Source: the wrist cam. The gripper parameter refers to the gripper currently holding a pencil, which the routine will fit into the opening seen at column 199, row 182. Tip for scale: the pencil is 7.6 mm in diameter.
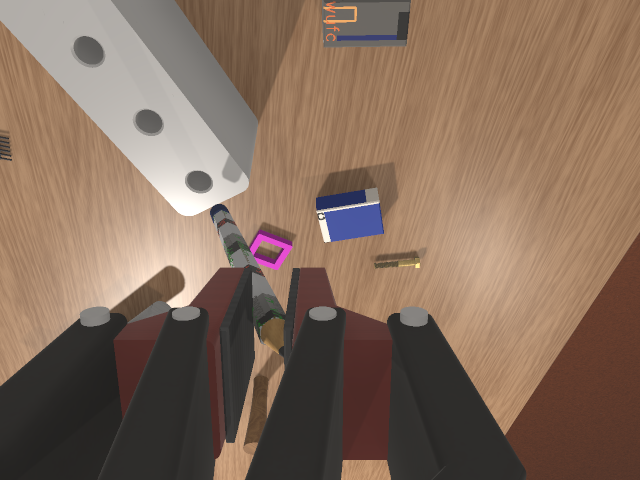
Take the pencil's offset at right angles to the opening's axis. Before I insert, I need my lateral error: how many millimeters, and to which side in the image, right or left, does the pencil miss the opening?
10.9 mm, right
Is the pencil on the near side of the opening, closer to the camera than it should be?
No
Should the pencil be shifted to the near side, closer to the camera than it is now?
Yes
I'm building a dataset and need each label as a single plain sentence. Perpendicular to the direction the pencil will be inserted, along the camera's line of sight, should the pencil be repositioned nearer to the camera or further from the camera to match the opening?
It should be repositioned nearer to the camera.
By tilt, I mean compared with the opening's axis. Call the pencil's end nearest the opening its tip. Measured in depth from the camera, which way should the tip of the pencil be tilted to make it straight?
Toward the camera
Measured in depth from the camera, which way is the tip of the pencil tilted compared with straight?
Away from the camera
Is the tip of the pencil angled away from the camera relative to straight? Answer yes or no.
yes
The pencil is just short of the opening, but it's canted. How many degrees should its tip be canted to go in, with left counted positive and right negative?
-7°
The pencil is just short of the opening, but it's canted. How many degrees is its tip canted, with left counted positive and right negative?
+7°
